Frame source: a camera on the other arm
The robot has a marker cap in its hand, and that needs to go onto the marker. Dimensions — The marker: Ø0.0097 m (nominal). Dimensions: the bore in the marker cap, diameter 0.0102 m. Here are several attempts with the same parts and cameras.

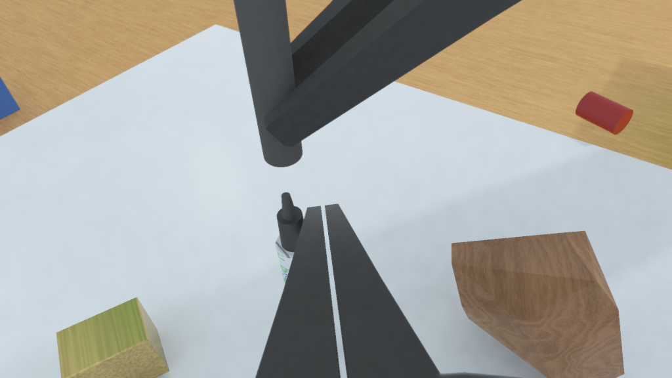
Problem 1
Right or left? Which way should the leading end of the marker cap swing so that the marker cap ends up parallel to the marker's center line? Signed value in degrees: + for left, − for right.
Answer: -1
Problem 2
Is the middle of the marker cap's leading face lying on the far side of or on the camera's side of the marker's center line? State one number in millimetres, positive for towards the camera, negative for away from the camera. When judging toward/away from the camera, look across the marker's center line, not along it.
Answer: -4.0
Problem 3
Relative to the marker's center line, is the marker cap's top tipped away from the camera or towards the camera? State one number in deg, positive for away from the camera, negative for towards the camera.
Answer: -3
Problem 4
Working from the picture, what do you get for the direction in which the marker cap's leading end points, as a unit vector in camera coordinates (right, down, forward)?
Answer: [0.04, 0.70, 0.71]

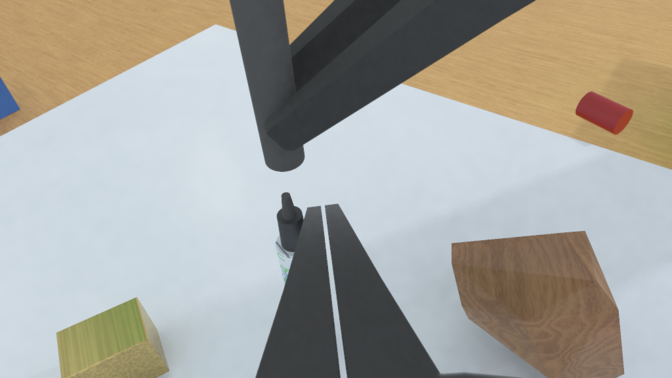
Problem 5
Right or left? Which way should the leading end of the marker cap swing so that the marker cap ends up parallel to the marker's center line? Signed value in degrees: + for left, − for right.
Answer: 0
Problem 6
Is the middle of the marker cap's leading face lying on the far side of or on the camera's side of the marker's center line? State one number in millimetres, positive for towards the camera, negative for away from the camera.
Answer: -0.2
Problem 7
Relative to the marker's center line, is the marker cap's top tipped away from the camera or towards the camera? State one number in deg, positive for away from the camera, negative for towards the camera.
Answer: -2
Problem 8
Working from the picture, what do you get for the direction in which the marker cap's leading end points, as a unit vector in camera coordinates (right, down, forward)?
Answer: [0.06, 0.71, 0.71]

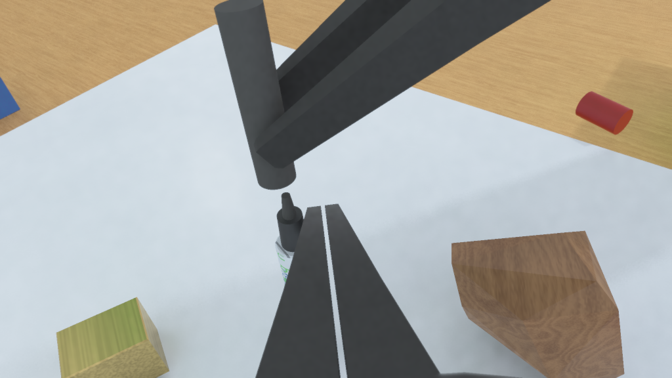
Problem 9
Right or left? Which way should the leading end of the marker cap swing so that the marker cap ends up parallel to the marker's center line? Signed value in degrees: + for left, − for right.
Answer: 1
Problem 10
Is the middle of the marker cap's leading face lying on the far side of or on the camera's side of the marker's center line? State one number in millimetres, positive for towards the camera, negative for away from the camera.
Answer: 0.1
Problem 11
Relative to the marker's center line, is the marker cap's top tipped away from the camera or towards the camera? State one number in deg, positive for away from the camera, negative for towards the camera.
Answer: 7
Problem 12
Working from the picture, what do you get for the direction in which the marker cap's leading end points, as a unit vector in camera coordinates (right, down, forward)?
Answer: [0.11, 0.80, 0.59]
